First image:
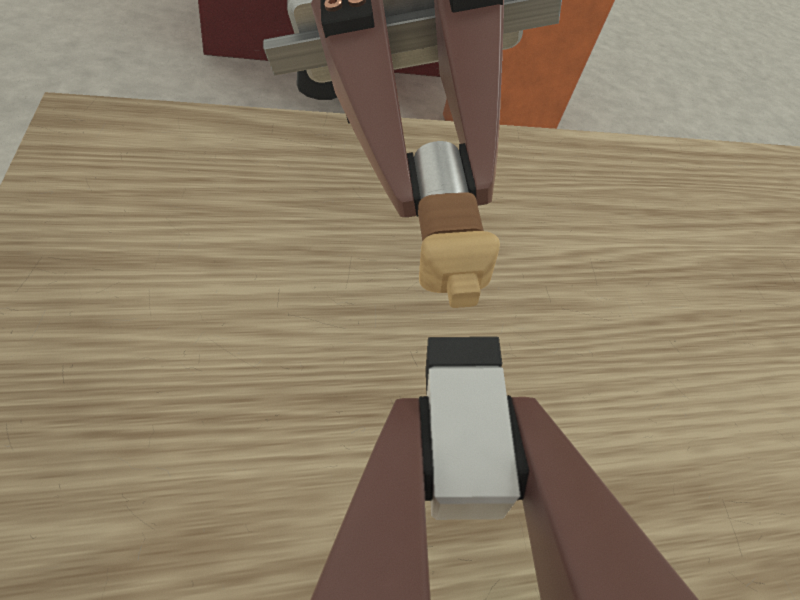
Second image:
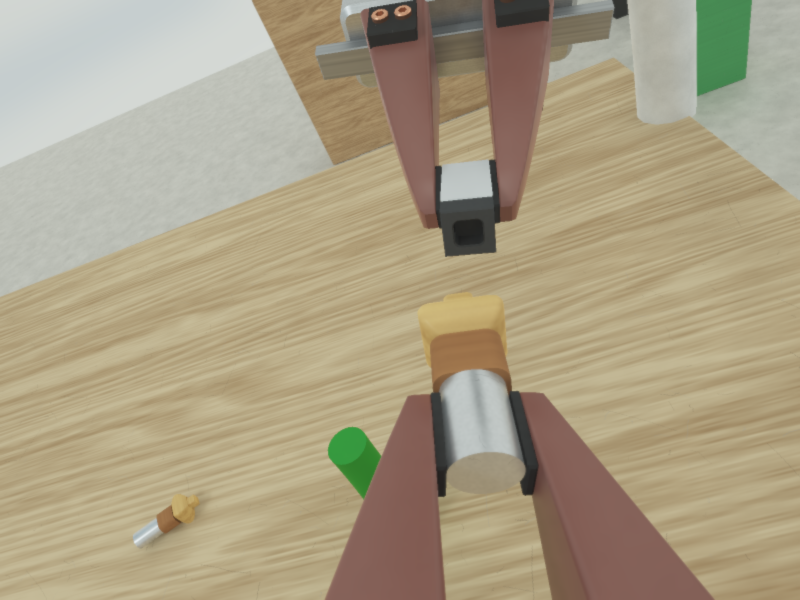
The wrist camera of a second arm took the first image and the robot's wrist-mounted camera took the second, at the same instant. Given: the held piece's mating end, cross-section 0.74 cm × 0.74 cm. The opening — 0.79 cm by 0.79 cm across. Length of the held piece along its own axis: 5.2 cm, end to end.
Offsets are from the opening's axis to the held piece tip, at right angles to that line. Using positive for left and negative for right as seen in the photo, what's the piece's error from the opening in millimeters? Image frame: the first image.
-2 mm
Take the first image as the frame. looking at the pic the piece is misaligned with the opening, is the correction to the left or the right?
to the left
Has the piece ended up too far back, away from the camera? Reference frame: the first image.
Yes
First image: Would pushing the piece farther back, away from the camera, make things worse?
Yes
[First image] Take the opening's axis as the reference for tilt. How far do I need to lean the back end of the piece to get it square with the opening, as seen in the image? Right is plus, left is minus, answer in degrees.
5°
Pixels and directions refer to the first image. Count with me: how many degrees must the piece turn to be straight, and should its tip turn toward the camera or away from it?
3 degrees, toward the camera.
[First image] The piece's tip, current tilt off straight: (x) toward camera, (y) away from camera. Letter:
y
